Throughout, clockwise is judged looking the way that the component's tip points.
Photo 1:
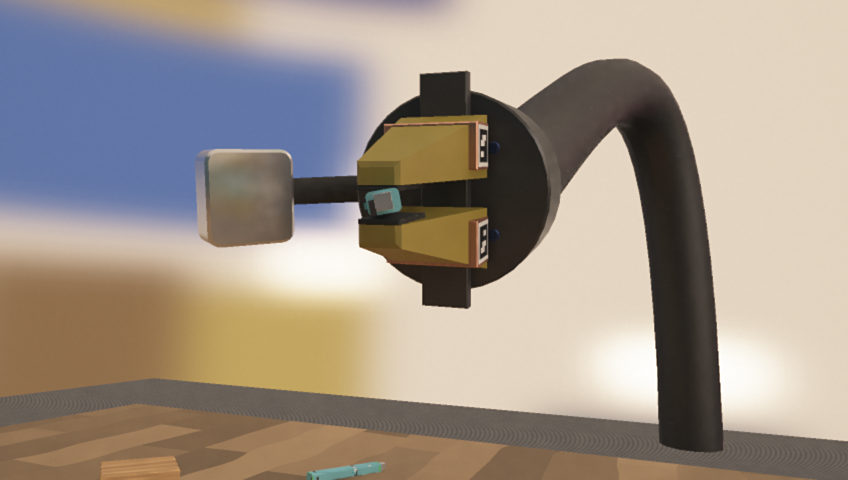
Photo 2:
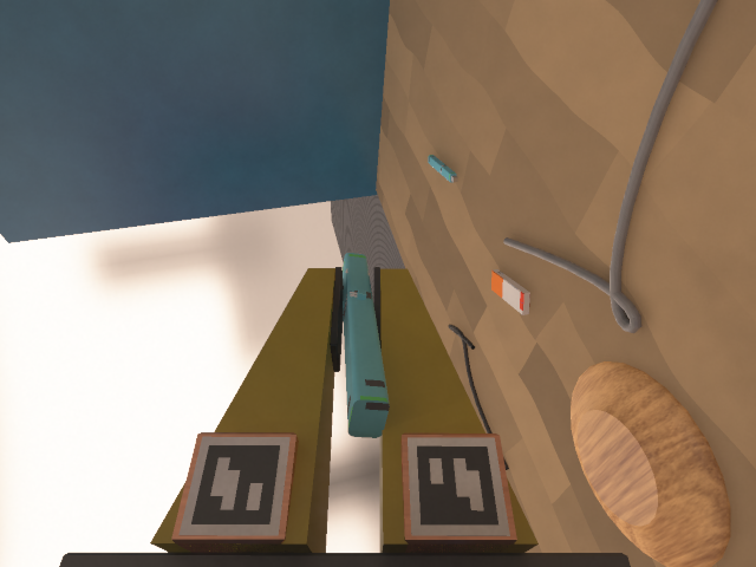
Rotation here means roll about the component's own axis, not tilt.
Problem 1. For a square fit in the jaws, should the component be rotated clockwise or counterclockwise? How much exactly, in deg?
Counterclockwise, 9°
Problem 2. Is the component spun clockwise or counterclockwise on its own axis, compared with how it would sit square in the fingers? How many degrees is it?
Clockwise, 9°
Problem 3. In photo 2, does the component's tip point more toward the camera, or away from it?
Away
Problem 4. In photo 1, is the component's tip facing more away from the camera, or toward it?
Toward
